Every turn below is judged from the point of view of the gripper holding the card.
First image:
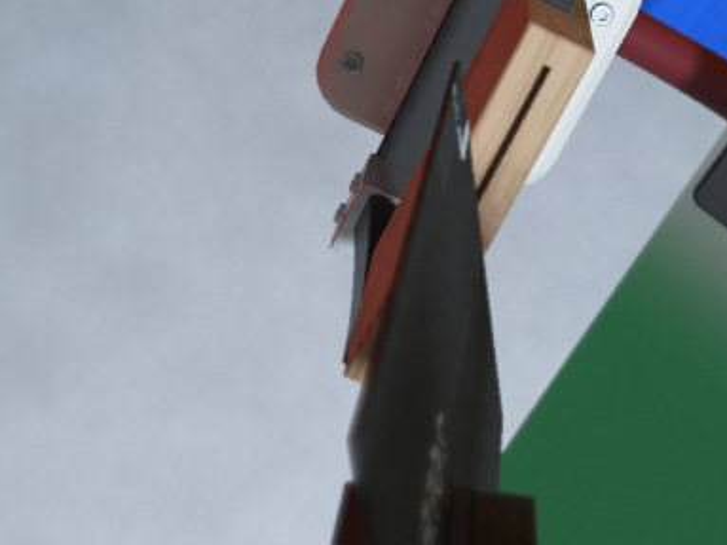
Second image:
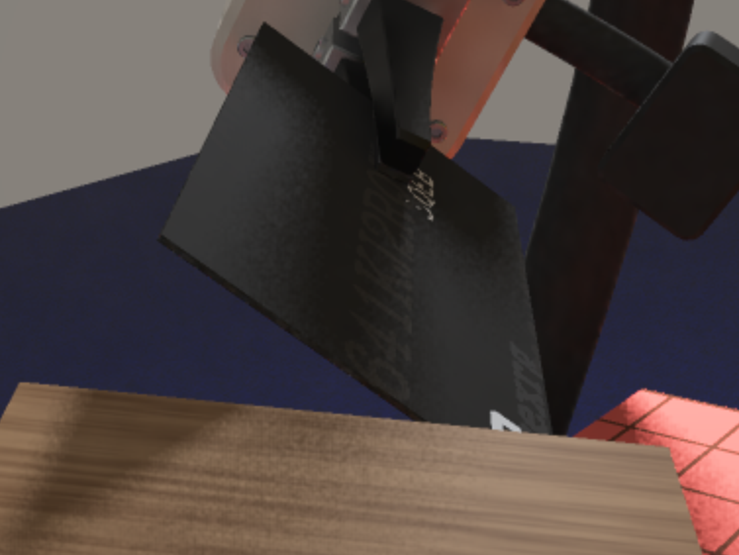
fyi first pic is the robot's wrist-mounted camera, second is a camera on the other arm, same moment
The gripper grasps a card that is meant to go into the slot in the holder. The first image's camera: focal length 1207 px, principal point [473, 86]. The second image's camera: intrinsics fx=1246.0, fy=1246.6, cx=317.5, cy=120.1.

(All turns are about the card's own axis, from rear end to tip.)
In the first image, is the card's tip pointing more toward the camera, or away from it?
away
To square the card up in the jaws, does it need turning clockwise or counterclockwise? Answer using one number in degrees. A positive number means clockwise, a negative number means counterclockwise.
+11.0
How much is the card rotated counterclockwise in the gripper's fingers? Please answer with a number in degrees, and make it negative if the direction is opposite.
+11.0
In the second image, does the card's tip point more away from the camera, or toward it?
toward
